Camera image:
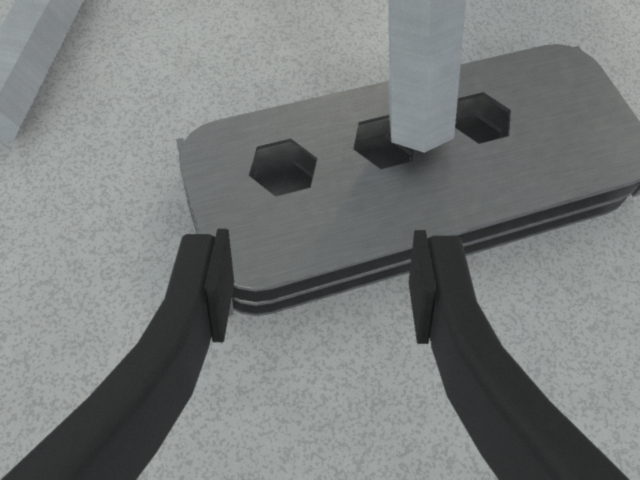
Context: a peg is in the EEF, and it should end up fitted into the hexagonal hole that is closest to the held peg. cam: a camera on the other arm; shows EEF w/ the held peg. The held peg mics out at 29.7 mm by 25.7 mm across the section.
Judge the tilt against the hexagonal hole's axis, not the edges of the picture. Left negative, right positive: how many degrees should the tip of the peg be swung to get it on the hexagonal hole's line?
-12°

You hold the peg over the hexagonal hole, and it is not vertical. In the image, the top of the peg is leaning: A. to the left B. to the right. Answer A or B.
A

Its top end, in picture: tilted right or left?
left

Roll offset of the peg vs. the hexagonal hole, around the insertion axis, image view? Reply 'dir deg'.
ccw 10

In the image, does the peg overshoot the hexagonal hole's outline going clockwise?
No.

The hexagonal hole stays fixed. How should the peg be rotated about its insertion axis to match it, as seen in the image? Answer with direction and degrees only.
clockwise 10 degrees

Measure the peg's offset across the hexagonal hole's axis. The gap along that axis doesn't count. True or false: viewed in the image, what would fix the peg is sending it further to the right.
False

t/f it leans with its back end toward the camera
false

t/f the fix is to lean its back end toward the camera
true

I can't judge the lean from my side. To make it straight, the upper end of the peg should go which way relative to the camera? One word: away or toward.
toward

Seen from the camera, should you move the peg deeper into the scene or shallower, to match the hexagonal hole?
Shallower
